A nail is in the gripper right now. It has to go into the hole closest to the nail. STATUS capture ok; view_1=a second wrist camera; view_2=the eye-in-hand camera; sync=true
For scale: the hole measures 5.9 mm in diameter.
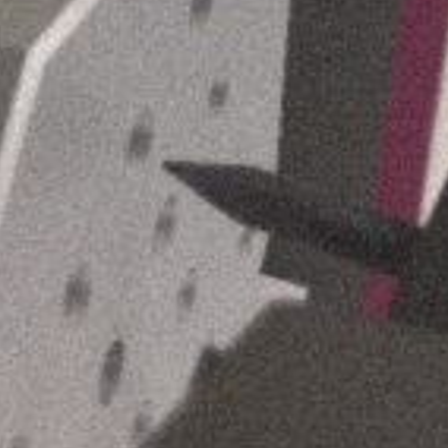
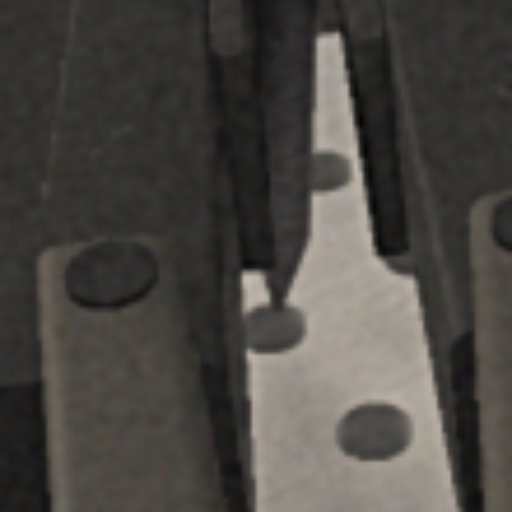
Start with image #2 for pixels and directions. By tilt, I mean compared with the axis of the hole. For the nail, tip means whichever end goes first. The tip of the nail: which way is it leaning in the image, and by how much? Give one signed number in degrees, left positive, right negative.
8°
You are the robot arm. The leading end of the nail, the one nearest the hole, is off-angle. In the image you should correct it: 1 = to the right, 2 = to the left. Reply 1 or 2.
1
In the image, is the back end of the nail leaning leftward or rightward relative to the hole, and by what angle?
Rightward, 8°
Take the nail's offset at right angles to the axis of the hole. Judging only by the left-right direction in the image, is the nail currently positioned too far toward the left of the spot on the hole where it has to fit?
No
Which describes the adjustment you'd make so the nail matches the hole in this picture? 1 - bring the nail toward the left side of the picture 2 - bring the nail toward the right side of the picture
1
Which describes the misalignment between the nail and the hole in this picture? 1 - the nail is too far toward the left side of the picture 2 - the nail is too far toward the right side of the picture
2
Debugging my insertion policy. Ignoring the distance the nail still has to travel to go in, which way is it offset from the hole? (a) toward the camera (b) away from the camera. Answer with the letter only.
a
